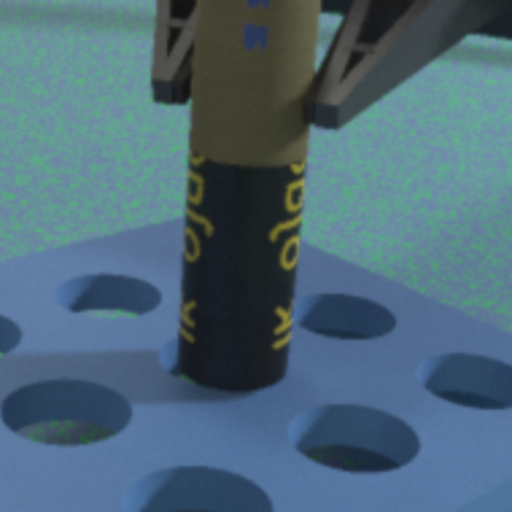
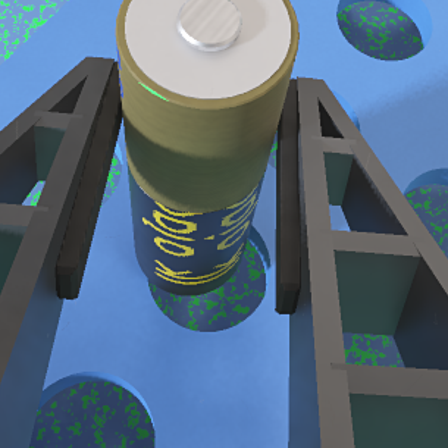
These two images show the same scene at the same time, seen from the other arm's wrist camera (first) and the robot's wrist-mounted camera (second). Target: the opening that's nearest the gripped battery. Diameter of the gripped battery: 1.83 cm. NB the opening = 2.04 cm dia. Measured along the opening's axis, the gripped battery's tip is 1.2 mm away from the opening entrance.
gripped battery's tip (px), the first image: (232, 367)
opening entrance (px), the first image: (218, 359)
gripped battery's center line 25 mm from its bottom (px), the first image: (242, 225)
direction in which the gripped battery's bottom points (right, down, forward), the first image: [-0.06, 0.92, 0.38]
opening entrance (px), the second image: (209, 267)
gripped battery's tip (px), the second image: (190, 241)
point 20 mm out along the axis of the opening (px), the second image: (215, 226)
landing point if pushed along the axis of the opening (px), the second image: (190, 243)
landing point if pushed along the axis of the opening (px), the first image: (231, 373)
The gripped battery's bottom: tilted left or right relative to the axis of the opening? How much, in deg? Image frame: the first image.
0°
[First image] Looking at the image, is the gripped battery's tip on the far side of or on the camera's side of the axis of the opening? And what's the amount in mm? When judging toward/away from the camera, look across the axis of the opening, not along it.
5 mm to the camera's side
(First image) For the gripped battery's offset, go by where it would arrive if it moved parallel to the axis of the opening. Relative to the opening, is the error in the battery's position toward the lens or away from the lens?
Toward the lens
